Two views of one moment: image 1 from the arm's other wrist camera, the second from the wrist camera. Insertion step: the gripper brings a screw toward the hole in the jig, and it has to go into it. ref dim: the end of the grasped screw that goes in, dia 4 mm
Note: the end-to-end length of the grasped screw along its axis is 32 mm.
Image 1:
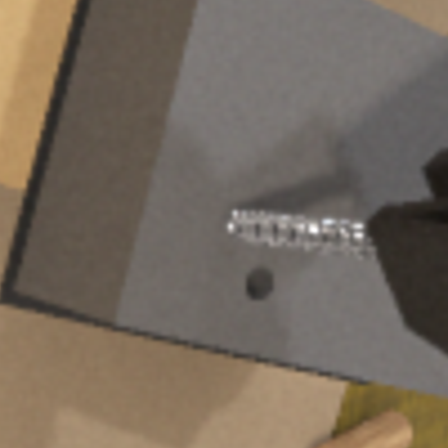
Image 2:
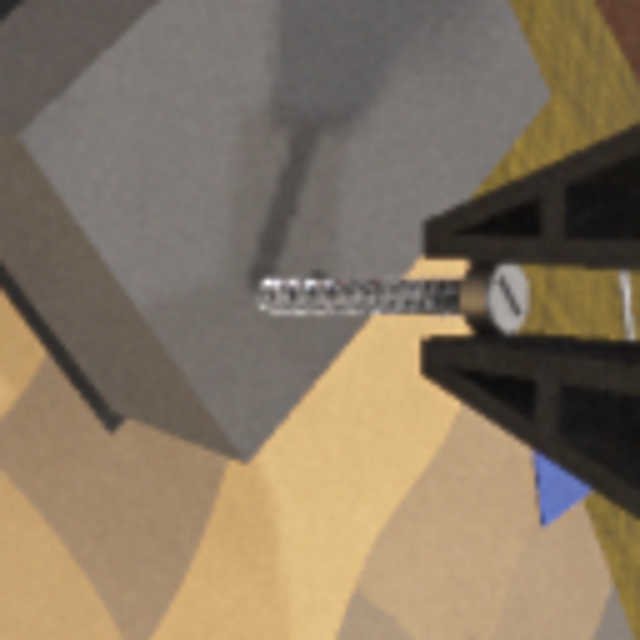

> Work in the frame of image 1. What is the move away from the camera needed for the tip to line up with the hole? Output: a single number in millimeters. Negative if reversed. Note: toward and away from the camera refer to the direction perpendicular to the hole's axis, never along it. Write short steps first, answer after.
Image 1: tip at [239, 225], hole at [260, 283]
Image 2: tip at [267, 296], hole at [316, 289]
Let g be the gap along the axis, d the offset away from image 1's camera, and s the offset downward in image 1
s ≈ -6.7 mm
In image 1 it looks -4.1 mm out along the axis: 0.62 g + 0.78 d + 0.03 s = -4.1
In image 2 it looks 2.0 mm across the axis (down is positive): -0.84 d + 0.54 s = 2.0
Solving: g = 2.1 mm, d = -6.7 mm
Answer: 6.7

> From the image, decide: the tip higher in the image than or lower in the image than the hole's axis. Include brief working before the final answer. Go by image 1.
Tip at [239, 225], hole at [260, 283]
Gap along the axis ≈ 2.0 mm
Pushed straight in, it lands at [229, 223]
Its miss has a component of 52.6 px up in the image
Scale that way ≈ 7.85 px/mm
Offset = 52.6 / 7.85 = 6.7 mm
Answer: higher

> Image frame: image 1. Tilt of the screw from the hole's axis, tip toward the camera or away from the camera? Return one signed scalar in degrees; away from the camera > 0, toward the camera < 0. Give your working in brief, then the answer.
Tip at [239, 225]
20 mm back along its center line: [367, 240]
If it were straight, that would be at [345, 243]
The difference has a component of 23.2 px away from the camera
At about 6.49 px/mm, that's 23.2 / 6.49 = 3.6 mm
Its back end leans asin(3.6 / 20) = 10° that way, so its tip points toward the camera
Answer: -10
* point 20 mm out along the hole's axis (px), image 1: [363, 307]
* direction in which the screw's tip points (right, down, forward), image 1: [-0.69, -0.07, 0.72]
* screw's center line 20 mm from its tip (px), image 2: [409, 297]
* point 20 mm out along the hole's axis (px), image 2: [443, 320]
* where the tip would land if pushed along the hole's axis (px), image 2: [256, 293]
